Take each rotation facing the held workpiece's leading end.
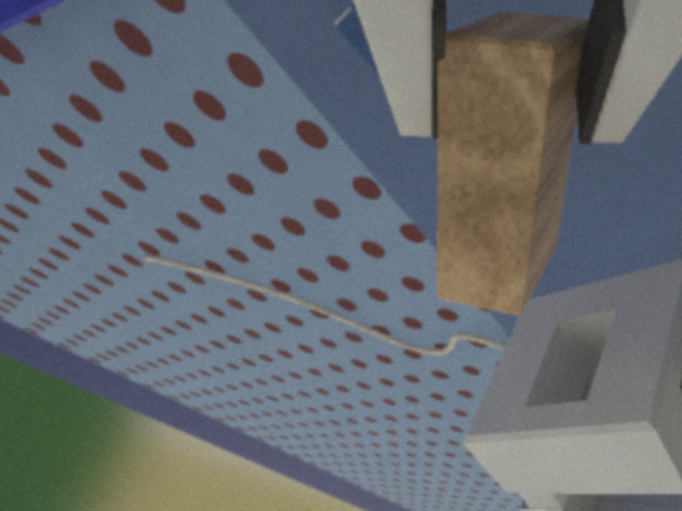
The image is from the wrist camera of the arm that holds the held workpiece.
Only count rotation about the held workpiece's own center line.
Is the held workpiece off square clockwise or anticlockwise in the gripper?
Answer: anticlockwise
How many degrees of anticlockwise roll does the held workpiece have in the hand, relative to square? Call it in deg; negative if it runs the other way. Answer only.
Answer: 20
